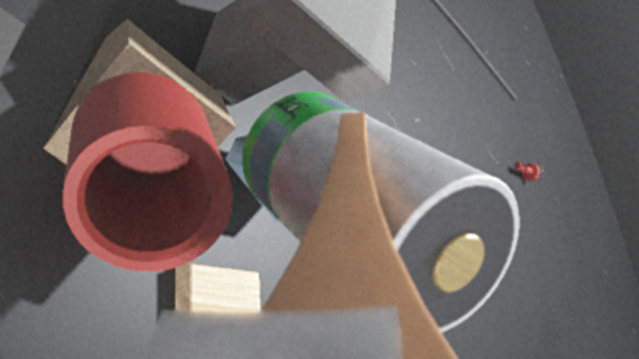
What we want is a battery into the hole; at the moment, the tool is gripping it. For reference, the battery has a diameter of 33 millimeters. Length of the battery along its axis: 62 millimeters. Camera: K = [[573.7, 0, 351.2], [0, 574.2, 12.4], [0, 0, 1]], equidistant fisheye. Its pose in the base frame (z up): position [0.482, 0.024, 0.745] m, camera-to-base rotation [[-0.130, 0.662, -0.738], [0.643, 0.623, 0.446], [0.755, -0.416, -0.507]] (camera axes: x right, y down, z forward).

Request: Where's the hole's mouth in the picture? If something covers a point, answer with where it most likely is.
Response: [148, 204]
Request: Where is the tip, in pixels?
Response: [300, 152]
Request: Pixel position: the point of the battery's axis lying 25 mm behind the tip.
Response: [350, 188]
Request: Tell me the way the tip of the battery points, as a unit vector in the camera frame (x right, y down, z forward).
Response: [-0.52, -0.13, 0.84]
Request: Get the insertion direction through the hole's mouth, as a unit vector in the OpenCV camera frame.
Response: [-0.38, -0.23, 0.89]
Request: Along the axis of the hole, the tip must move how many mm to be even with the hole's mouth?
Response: 3 mm
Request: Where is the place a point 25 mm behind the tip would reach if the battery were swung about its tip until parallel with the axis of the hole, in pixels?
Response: [335, 201]
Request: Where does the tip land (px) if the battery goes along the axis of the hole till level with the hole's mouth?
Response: [297, 147]
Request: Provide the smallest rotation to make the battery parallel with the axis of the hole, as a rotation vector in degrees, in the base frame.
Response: [2, 10, -2]
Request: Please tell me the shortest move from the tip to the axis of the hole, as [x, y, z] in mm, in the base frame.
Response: [23.3, -21.4, -27.8]
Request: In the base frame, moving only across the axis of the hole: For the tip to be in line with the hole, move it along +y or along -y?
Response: -y
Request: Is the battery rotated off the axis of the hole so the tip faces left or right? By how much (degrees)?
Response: 10 degrees left
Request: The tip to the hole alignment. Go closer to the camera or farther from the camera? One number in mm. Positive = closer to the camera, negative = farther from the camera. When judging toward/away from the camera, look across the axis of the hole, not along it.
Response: -1
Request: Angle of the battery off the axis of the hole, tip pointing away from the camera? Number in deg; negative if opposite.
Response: 3
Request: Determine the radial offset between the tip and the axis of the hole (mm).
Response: 42
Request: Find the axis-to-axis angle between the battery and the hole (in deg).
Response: 10
